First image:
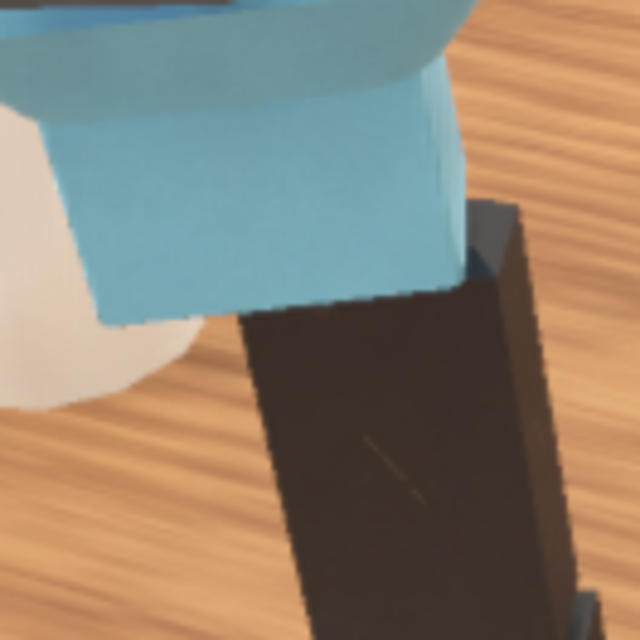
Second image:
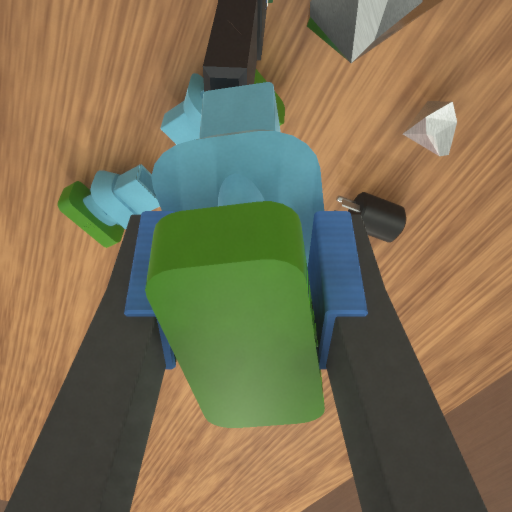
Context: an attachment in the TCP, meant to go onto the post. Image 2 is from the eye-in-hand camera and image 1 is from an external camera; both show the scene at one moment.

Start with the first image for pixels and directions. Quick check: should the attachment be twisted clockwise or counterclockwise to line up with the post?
clockwise
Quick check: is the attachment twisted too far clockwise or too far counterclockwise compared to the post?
counterclockwise
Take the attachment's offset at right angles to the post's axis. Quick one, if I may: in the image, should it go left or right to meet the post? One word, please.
right
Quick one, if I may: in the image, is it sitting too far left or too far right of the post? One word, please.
left
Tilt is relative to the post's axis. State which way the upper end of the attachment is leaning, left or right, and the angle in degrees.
Left, 2 degrees
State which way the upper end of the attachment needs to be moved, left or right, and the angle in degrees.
Right, 2 degrees
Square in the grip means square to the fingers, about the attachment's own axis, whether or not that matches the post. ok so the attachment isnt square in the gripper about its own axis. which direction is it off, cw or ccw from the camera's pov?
ccw
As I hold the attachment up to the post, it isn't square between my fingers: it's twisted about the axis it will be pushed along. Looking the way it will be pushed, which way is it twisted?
Counterclockwise
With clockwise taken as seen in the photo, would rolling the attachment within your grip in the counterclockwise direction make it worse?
Yes
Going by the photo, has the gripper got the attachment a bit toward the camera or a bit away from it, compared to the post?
A bit toward the camera, 3.9 mm.
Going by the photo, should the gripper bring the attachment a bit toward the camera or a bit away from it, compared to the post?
A bit away from the camera, 3.9 mm.
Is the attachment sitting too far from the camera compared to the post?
No
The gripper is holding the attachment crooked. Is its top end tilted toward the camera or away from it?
toward
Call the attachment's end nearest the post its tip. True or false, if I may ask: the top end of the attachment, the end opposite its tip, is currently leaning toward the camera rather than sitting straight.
True
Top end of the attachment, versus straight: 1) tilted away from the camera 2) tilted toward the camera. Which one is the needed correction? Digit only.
1
